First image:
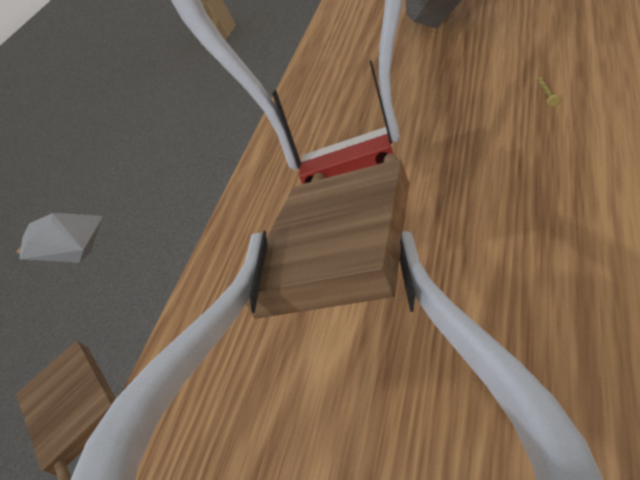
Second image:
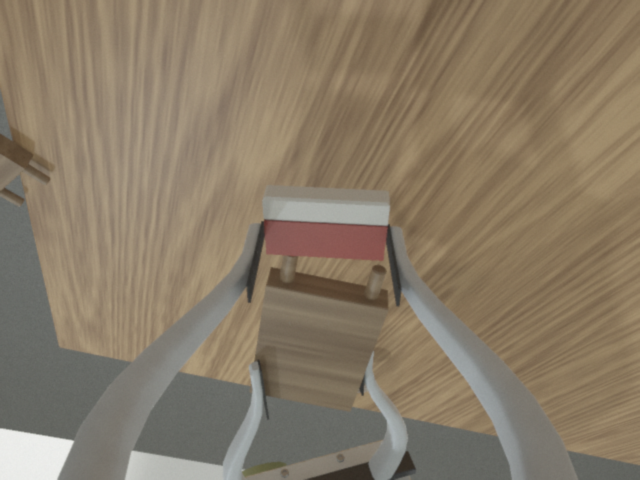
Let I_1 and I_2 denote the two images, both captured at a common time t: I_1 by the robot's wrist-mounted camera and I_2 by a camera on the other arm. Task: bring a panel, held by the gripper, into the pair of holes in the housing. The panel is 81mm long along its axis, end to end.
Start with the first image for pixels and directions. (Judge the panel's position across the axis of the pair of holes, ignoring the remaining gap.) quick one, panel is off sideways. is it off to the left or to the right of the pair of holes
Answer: to the right
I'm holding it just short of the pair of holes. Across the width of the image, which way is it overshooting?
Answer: To the right.
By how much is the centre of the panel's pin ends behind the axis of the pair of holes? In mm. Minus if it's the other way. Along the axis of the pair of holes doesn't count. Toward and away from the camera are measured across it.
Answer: -2
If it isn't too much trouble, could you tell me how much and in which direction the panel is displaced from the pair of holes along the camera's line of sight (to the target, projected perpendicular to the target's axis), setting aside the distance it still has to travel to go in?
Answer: 2 mm toward the camera
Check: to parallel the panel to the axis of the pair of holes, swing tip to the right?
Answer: No
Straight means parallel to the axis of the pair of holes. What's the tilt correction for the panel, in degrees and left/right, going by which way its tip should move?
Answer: 9.3° left
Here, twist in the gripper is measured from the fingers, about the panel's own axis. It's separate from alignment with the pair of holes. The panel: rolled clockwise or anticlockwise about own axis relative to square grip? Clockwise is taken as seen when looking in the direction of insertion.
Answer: Anticlockwise
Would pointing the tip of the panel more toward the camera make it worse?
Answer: Yes
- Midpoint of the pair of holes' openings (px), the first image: (346, 170)
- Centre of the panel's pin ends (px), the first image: (354, 168)
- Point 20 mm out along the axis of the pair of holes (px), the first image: (346, 192)
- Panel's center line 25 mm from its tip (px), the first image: (344, 198)
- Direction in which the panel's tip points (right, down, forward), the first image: [0.20, -0.57, 0.79]
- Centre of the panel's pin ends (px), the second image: (335, 259)
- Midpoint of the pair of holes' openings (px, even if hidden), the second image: (325, 250)
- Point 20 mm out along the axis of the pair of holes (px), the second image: (324, 291)
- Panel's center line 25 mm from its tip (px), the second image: (323, 308)
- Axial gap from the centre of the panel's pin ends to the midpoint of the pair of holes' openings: 3 mm
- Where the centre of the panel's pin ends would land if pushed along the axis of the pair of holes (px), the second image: (336, 252)
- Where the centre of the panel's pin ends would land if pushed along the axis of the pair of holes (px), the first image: (354, 165)
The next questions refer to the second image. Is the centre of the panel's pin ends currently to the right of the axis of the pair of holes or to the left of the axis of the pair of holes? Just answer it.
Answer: Right
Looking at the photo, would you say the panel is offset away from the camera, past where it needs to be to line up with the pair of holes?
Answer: No
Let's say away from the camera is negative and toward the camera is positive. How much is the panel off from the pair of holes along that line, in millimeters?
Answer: +1 mm
